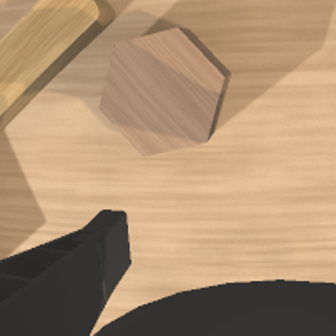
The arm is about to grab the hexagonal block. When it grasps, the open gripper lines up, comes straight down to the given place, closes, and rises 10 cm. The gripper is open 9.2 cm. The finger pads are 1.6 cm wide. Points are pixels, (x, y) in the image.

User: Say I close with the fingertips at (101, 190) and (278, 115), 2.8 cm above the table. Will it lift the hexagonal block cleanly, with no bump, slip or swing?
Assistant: No
